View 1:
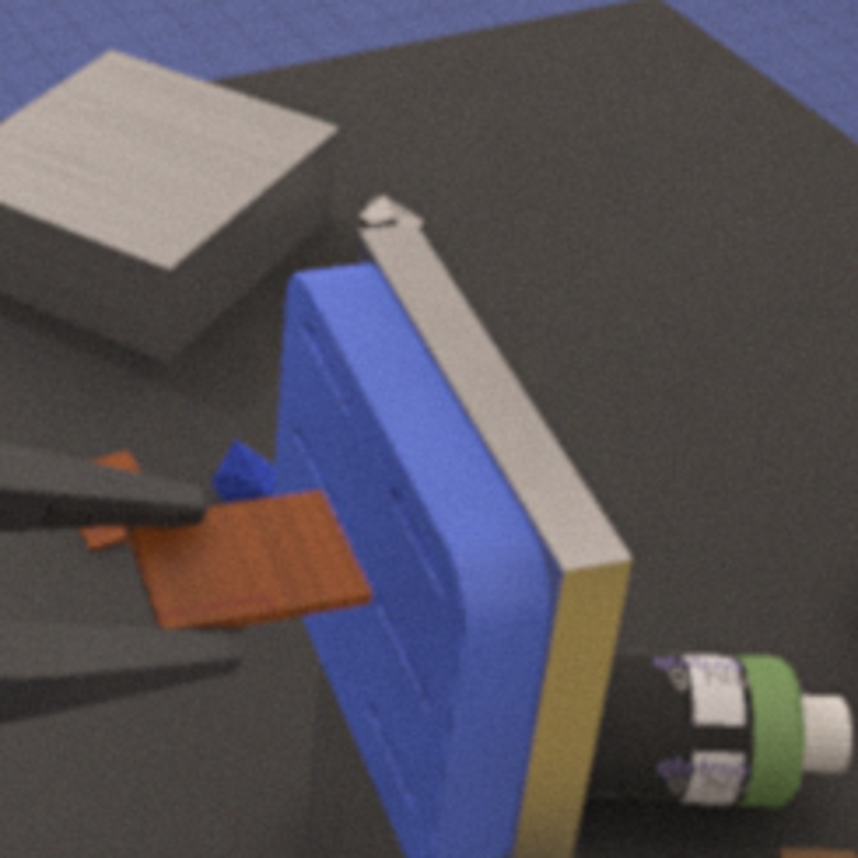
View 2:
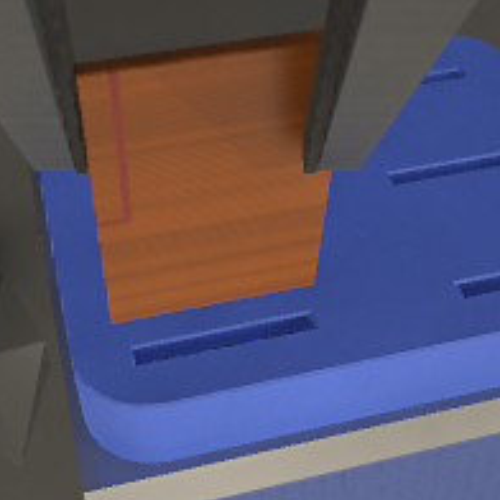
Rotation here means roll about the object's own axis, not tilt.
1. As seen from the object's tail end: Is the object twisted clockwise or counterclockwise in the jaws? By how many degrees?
14 degrees counterclockwise
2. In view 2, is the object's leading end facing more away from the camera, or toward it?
Away
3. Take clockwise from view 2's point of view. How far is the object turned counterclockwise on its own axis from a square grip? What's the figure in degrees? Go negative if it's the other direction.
14
